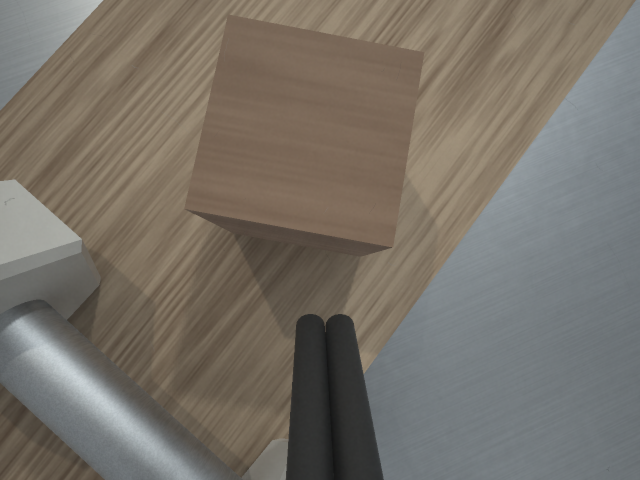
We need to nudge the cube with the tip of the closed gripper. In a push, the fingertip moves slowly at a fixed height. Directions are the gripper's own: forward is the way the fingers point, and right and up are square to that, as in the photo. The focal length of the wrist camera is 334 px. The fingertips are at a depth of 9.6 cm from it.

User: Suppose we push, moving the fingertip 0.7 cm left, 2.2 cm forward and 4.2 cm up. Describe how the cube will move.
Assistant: It slides along with almost no turn.

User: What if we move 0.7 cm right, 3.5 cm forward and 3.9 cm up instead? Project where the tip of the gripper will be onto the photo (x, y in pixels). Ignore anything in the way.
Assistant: (343, 178)

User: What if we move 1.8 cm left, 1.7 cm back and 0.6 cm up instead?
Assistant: (251, 365)

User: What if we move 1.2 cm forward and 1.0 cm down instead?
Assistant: (322, 338)
